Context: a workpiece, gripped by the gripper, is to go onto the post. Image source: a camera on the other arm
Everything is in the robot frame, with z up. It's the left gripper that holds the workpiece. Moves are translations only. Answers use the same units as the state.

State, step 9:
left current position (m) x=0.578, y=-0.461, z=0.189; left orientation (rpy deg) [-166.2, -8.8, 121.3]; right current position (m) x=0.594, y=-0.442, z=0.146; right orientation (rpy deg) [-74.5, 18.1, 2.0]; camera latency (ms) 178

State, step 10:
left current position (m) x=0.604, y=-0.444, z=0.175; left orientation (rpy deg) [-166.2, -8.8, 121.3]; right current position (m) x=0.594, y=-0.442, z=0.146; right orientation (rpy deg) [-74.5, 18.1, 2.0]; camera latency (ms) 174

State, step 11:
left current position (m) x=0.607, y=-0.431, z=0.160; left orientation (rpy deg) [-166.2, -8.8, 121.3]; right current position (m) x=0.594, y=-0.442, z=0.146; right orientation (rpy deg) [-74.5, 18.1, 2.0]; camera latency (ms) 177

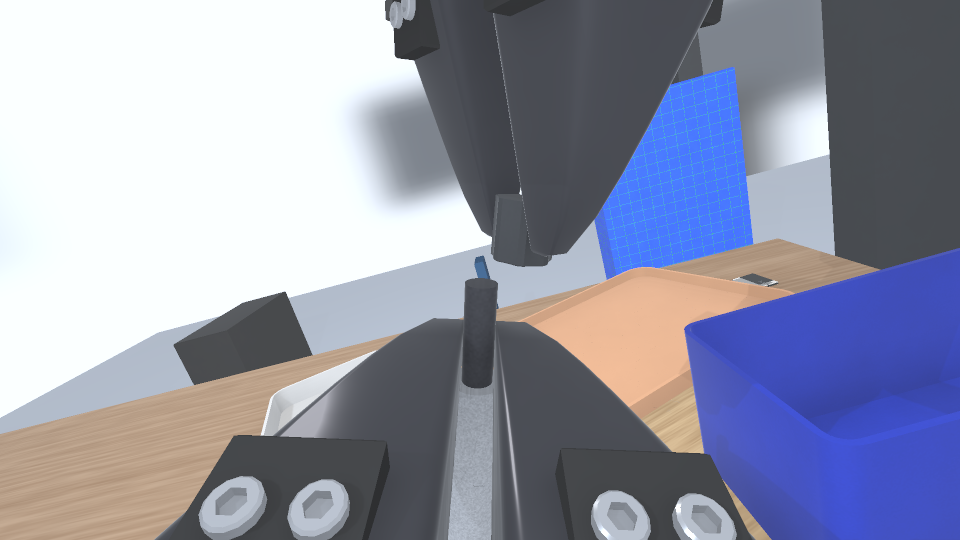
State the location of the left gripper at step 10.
x=0.604, y=-0.444, z=0.175
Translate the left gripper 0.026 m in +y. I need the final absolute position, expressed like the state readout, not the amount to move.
x=0.607, y=-0.405, z=0.160
